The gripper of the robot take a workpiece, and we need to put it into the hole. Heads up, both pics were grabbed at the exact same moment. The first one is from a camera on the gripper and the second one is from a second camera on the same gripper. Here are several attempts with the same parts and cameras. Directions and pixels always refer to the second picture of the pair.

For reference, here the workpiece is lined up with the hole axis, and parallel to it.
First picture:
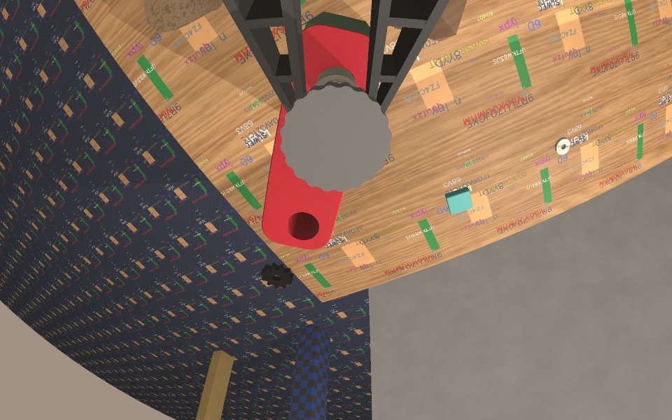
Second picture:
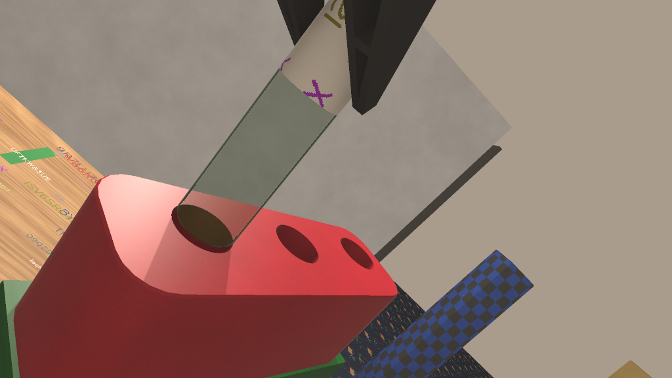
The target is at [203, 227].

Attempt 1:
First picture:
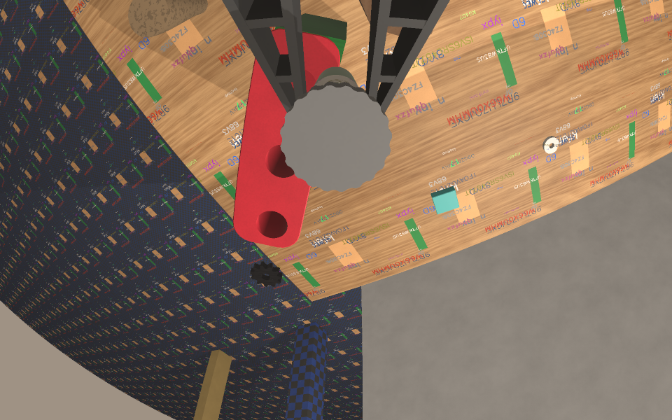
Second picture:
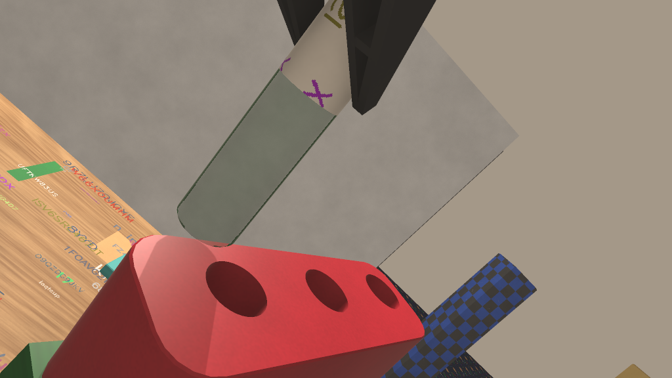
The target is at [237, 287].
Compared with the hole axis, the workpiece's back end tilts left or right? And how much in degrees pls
0.0 degrees
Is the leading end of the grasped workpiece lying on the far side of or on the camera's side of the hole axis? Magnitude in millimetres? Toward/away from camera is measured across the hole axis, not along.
6.7 mm to the far side
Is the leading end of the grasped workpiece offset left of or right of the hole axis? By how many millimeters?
14.6 mm left

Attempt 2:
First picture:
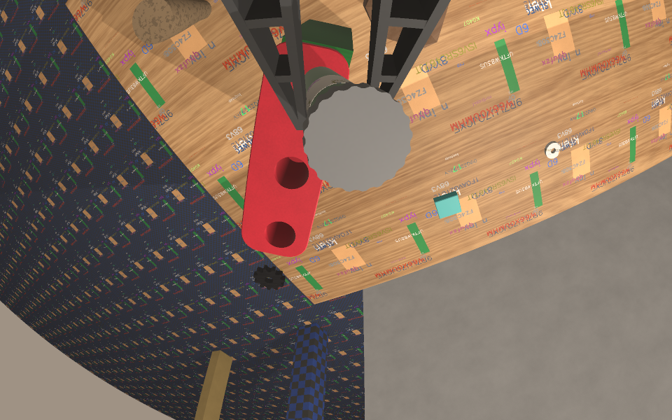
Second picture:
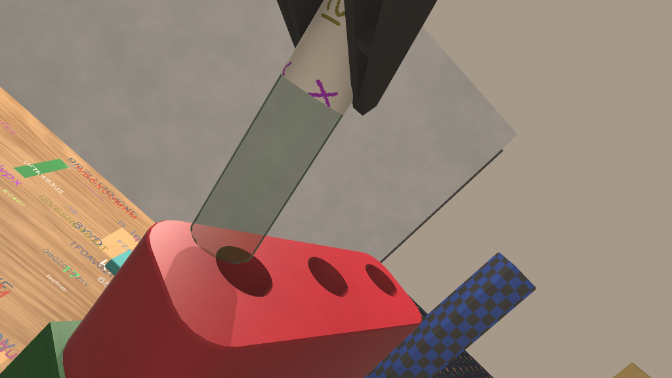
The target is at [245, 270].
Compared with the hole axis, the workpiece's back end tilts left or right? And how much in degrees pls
6.5 degrees left
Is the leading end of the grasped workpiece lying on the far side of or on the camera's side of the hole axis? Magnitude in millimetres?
3.3 mm to the camera's side
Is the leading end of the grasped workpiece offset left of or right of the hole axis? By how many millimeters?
8.4 mm left
